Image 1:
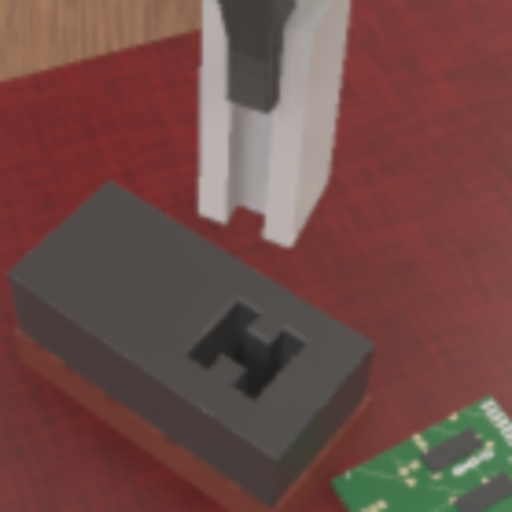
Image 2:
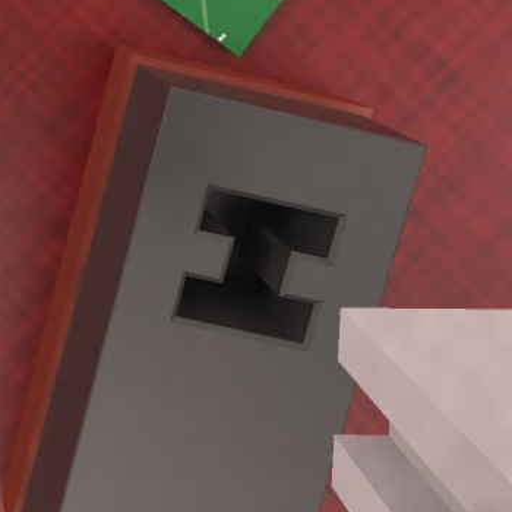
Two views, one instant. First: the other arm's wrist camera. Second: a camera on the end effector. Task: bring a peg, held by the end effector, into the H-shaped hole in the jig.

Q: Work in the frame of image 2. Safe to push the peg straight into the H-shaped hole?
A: No. Tilt the peg's tail end 3° to the right, pivoting on its leading end. Turn it 13° clockwise, as seen from its tail end. Move the peg 1.0 mm to the left and 3.2 mm toward the bottom of the picture. Then guide it straight in.
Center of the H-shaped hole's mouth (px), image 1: [246, 347]
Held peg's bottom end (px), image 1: [264, 197]
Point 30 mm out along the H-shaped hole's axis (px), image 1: [248, 263]
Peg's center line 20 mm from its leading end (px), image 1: [270, 116]
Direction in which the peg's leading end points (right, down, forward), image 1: [0.02, 0.68, 0.73]
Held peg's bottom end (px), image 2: [429, 398]
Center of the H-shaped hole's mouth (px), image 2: [258, 268]
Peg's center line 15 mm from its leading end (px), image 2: [498, 468]
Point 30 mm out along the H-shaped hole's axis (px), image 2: [334, 346]
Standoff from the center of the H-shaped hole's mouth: 52.5 mm
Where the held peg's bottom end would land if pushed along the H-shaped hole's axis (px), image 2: [267, 246]
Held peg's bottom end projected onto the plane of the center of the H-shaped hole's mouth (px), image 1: [257, 356]
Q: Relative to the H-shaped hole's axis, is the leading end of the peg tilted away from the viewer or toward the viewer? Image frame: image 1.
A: Toward
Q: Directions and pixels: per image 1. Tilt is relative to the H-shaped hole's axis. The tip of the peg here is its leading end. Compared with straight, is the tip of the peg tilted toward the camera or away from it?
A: The tip is tilted 2° toward the camera.
